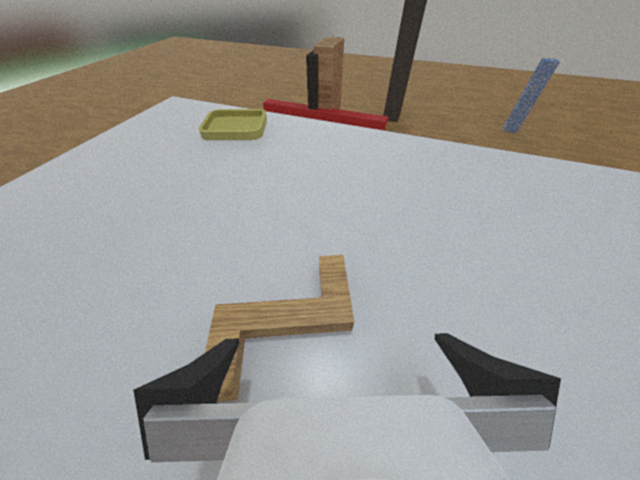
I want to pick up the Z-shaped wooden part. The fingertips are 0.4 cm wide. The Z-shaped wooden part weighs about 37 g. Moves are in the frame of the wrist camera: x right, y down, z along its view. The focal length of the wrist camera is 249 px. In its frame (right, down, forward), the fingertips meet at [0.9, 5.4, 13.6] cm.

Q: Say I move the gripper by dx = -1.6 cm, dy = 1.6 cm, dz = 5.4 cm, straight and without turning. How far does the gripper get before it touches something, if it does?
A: About 3.7 cm

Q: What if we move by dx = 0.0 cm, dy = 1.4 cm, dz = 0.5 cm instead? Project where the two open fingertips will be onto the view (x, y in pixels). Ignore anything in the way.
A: [241, 361] and [430, 356]
